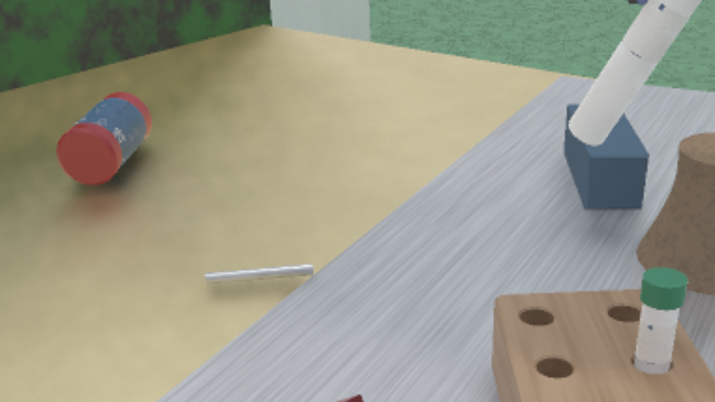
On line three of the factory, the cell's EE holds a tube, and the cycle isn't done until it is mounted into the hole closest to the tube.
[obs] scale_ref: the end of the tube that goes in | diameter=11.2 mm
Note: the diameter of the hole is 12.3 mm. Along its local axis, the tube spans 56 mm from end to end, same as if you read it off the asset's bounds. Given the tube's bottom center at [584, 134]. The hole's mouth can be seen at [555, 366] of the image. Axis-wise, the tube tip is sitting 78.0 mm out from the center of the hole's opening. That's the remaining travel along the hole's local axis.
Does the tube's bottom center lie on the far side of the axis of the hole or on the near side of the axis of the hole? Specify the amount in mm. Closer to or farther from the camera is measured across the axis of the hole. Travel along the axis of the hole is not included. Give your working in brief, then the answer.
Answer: Bottom at [584, 134], hole at [555, 366]
Gap along the axis ≈ 78.0 mm
Pushed straight in, it lands at [563, 362]
Its miss has a component of 4.1 px to the far side
Scale that way ≈ 1.69 px/mm
Offset = 4.1 / 1.69 = 2.4 mm
So: far side, 2.4 mm
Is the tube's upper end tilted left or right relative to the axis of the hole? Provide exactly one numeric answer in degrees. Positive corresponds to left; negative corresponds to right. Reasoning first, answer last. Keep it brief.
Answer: Bottom at [584, 134]
30 mm back along its center line: [645, 42]
If it were straight, that would be at [594, 25]
The difference has a component of 52.6 px right
At about 3.91 px/mm, that's 52.6 / 3.91 = 13.5 mm
Its upper end leans asin(13.5 / 30) = 27° that way, so its bottom points left
So: -27
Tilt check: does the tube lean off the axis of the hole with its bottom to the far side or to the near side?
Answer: far side
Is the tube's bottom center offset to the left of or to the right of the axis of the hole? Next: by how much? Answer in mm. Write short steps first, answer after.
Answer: Bottom at [584, 134], hole at [555, 366]
Gap along the axis ≈ 78.0 mm
Pushed straight in, it lands at [563, 362]
Its miss has a component of 8.3 px right
Scale that way ≈ 3.1 px/mm
Offset = 8.3 / 3.1 = 2.7 mm
So: right, 2.7 mm
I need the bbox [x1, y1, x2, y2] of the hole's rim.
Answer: [536, 355, 573, 376]
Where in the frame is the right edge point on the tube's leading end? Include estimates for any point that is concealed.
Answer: [600, 142]
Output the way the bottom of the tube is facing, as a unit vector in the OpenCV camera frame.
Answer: [-0.39, 0.67, 0.63]
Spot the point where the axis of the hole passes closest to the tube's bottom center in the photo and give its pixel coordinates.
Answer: [574, 136]
